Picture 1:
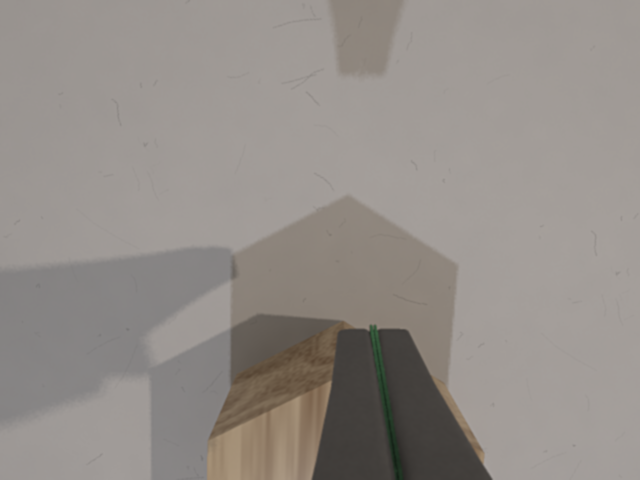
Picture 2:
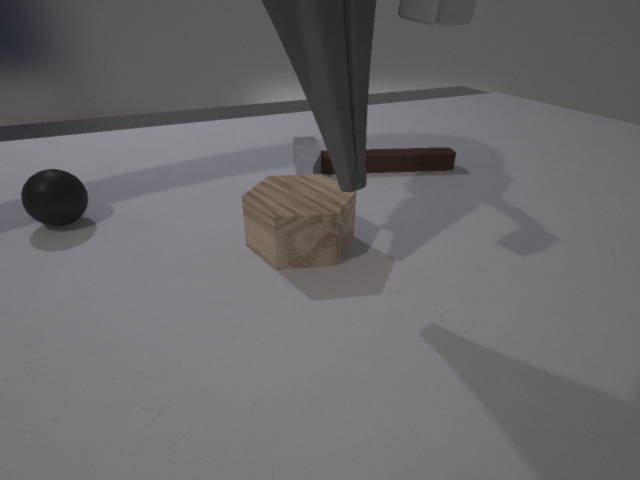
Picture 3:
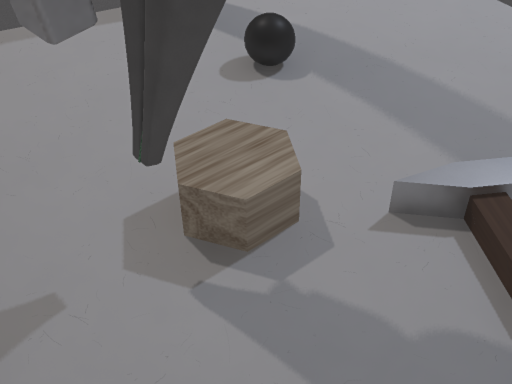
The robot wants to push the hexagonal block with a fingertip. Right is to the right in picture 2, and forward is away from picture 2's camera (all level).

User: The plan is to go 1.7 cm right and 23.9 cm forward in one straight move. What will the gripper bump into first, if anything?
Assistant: Nothing
